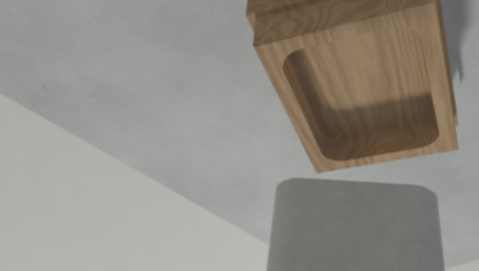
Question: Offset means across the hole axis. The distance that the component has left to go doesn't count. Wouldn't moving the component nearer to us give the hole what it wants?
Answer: Yes
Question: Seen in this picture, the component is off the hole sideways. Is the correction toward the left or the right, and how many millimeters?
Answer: Toward the right, 7.0 mm
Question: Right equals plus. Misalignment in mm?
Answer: -7.0 mm
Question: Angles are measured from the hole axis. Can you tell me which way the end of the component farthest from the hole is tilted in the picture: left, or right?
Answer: Left
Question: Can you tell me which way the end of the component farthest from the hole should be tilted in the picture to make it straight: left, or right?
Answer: Right
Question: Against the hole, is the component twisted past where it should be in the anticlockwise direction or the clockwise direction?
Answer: clockwise
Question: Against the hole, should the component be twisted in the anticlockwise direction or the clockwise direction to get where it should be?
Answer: anticlockwise
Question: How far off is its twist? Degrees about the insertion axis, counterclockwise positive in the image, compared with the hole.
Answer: -16
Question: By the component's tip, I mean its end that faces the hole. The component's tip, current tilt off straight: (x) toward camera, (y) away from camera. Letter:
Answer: x
